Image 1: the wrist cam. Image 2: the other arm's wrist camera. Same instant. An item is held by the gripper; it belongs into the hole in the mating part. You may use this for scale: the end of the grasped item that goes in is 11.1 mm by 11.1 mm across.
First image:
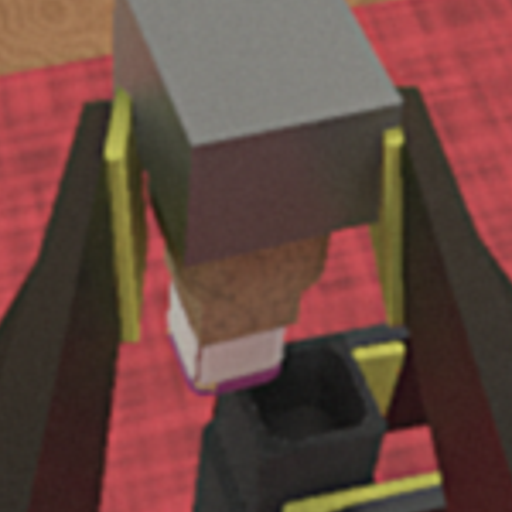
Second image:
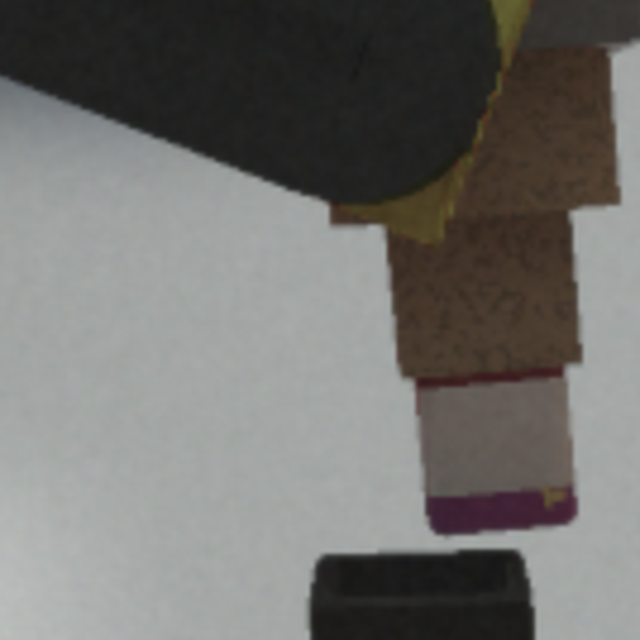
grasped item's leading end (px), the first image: [223, 353]
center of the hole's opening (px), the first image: [305, 390]
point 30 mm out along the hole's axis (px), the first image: [340, 208]
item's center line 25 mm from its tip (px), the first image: [237, 212]
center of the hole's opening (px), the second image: [420, 573]
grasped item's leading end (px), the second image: [501, 520]
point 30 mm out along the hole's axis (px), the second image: [406, 147]
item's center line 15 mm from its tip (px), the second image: [483, 320]
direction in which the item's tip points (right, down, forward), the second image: [0.07, 0.98, 0.21]
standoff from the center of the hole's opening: 2.0 mm
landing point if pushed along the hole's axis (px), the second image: [502, 546]
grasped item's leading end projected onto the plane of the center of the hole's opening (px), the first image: [222, 364]
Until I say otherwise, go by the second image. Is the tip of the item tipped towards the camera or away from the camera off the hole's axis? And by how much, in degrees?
3° towards
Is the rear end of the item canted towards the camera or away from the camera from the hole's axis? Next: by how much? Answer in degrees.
3° away
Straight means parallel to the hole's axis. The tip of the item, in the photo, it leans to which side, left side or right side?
right
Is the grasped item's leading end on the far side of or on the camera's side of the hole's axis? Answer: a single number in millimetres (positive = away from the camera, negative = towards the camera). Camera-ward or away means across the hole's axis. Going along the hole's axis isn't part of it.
8.3
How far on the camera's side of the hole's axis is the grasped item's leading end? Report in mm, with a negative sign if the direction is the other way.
-8.3
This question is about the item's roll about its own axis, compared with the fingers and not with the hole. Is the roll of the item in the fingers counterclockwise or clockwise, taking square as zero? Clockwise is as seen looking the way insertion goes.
counterclockwise
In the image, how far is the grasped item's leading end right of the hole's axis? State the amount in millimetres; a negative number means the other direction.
6.1
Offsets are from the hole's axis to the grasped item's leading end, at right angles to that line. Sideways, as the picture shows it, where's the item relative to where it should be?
Too far right
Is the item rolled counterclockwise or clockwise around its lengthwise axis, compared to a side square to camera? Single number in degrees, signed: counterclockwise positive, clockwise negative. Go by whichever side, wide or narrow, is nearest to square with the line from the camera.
3
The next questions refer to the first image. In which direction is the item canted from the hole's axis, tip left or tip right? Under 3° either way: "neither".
neither
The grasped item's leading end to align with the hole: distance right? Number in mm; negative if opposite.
10.1
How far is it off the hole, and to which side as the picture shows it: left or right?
10.1 mm to the left
